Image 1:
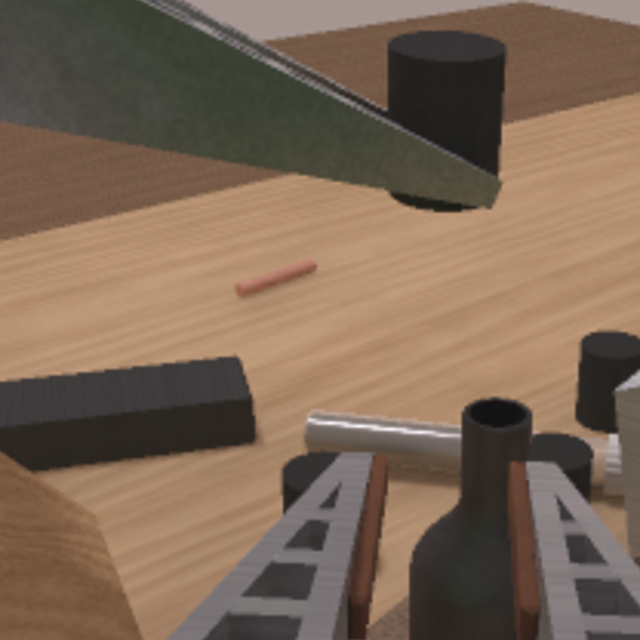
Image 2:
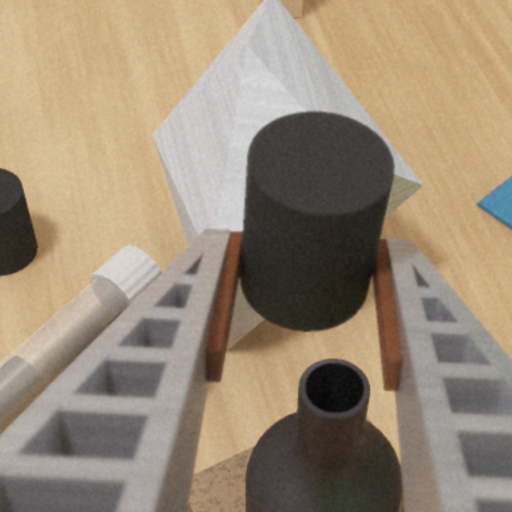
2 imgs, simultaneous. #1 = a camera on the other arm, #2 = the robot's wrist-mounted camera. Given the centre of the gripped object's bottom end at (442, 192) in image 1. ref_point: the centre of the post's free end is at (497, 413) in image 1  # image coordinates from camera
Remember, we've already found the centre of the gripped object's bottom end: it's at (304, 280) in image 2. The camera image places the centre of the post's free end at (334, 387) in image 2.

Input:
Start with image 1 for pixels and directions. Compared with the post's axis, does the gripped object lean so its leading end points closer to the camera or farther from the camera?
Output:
Farther
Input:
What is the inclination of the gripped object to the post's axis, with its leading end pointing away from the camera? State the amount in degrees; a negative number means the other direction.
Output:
3
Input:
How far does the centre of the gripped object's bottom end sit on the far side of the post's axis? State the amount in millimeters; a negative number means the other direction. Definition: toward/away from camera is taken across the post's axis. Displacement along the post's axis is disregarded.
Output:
3
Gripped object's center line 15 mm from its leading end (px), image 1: (445, 107)
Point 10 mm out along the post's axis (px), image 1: (499, 366)
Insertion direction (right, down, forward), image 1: [-0.02, 0.85, 0.53]
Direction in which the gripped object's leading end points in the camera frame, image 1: [-0.04, 0.82, 0.56]
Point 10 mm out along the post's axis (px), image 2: (337, 357)
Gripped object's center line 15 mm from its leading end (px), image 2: (313, 213)
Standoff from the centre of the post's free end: 43 mm
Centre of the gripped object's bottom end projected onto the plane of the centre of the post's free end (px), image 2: (295, 426)
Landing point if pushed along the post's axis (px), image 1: (440, 405)
